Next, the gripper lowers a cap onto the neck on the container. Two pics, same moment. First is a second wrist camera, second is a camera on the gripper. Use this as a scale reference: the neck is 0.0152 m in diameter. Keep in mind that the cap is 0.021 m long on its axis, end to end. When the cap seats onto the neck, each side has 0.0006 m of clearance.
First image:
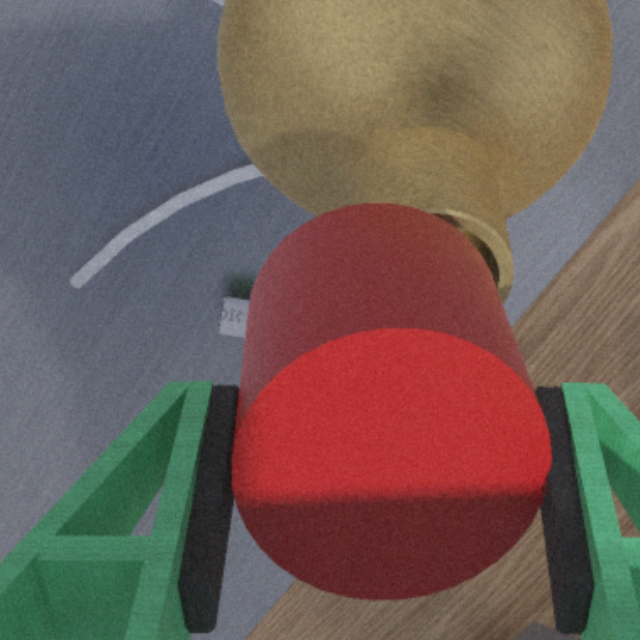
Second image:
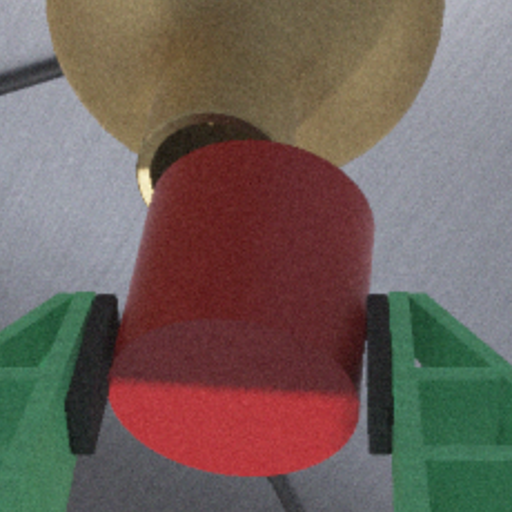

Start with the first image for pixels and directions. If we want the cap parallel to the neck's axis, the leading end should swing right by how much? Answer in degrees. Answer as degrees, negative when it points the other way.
4

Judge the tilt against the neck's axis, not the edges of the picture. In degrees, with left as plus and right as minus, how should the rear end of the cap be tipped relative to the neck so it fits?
+4°

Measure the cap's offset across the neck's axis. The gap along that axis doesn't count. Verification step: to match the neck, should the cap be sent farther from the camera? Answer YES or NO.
YES

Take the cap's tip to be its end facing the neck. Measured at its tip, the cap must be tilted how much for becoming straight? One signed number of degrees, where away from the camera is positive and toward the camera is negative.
-13°

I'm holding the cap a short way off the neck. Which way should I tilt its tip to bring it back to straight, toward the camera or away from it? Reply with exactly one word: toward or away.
toward
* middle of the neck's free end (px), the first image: (431, 278)
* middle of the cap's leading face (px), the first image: (374, 317)
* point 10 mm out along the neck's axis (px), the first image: (436, 355)
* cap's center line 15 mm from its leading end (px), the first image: (386, 416)
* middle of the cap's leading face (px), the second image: (262, 222)
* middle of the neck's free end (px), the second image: (213, 179)
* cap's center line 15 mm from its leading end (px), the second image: (242, 344)
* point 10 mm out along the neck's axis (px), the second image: (203, 234)
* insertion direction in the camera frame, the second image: [0.02, -0.56, 0.83]
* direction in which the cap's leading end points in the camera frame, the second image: [0.07, -0.73, 0.68]
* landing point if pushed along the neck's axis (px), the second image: (266, 188)
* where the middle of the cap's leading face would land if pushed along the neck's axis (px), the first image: (373, 270)
